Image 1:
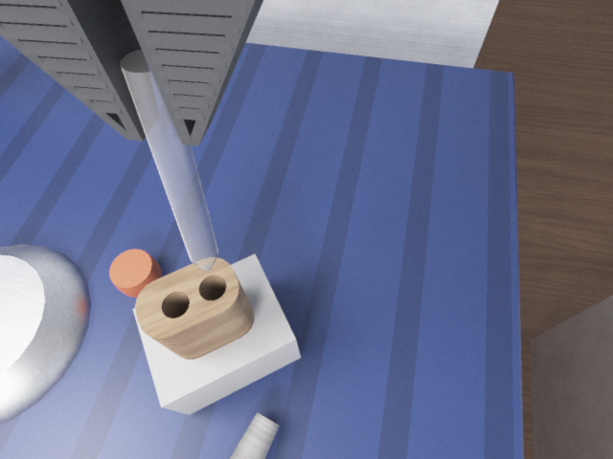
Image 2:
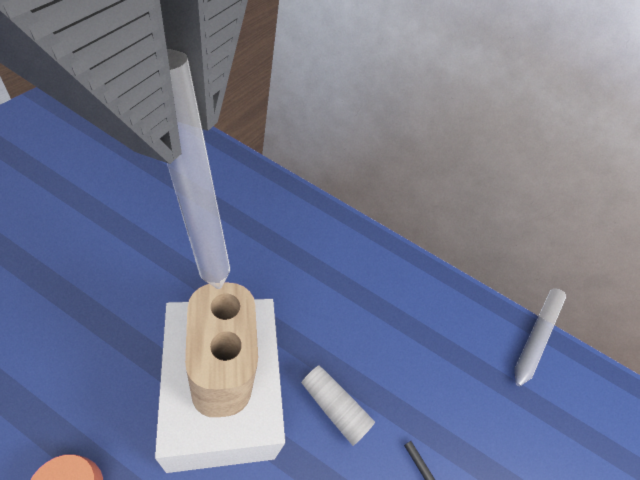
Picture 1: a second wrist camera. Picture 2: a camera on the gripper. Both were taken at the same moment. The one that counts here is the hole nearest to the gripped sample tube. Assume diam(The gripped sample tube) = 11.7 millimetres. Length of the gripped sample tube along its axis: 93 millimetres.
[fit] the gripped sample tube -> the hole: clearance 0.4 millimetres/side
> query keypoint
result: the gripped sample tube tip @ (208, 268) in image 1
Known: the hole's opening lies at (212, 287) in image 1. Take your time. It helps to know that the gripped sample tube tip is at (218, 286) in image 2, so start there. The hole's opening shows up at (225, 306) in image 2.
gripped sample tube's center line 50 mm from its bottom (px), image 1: (182, 184)
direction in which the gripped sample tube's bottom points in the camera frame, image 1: [-0.02, 0.63, 0.77]
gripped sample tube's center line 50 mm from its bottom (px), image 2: (195, 193)
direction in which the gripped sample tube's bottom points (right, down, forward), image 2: [-0.03, 0.67, 0.74]
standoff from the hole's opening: 13.3 mm
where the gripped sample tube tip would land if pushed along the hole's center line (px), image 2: (218, 301)
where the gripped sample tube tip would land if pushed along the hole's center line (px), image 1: (215, 279)

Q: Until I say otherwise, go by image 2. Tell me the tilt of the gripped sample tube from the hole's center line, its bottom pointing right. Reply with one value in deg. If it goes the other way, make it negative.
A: 8

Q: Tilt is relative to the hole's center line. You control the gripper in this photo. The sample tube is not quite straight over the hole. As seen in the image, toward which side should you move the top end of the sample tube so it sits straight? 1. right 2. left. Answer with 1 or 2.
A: 1

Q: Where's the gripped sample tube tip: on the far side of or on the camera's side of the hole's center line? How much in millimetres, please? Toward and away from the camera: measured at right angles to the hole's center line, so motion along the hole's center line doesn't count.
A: far side, 2.6 mm

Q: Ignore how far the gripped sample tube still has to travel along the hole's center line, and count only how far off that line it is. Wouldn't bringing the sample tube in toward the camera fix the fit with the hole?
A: Yes

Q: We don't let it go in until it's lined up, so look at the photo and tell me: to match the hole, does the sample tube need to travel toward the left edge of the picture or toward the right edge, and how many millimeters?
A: Toward the right edge, 2.9 mm

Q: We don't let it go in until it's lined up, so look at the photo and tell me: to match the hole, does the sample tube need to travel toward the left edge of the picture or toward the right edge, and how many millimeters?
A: Toward the right edge, 2.9 mm

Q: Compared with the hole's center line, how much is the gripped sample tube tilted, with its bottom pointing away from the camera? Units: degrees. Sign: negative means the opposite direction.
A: -7

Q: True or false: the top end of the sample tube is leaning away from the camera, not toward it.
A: True

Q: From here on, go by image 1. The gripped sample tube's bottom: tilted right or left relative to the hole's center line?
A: left

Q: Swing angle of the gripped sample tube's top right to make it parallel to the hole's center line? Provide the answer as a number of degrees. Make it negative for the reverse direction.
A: -3
